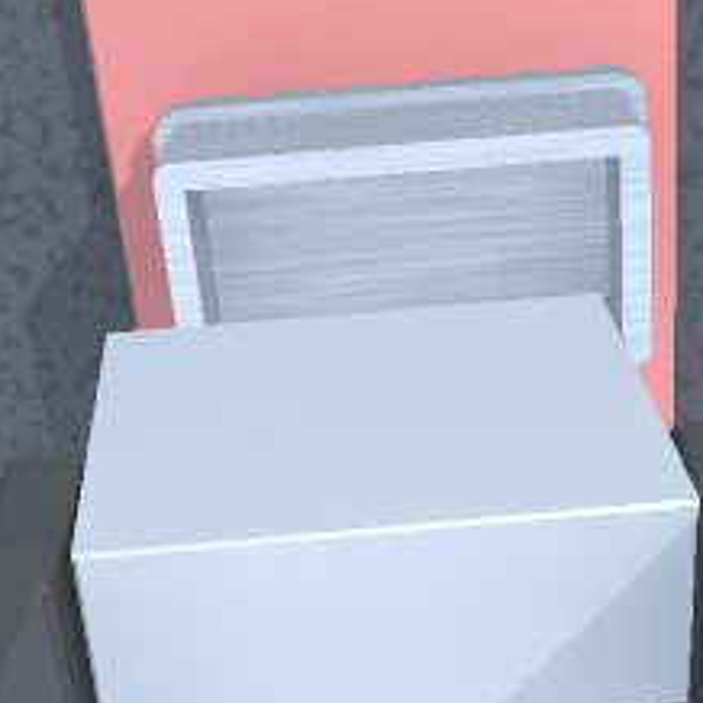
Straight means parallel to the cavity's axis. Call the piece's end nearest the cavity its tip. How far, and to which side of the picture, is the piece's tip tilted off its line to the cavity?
4° to the left
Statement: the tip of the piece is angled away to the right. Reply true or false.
false
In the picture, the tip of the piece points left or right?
left
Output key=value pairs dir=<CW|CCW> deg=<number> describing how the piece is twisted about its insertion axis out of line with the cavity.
dir=CW deg=2
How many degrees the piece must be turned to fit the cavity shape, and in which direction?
2° counterclockwise
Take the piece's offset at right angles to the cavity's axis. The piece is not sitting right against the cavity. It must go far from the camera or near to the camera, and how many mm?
Far from the camera, by 4.5 mm.
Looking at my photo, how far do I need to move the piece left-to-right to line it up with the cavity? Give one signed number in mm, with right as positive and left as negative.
+5.9 mm
